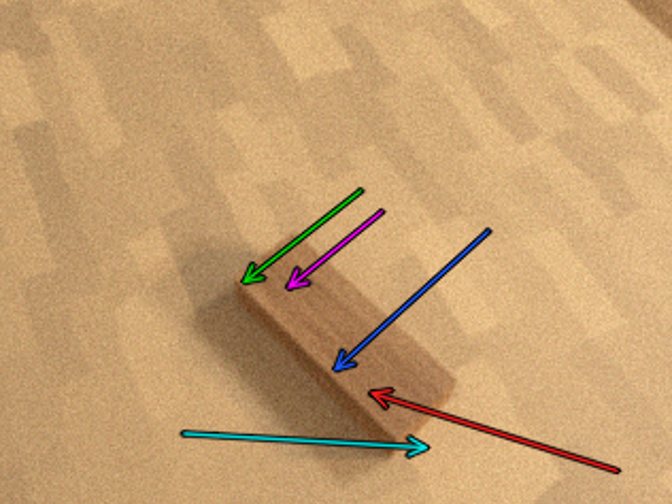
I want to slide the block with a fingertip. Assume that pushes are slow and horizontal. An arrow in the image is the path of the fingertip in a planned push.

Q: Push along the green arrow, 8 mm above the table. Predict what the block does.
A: It slides, and turns counterclockwise by about 40° (seen from above).
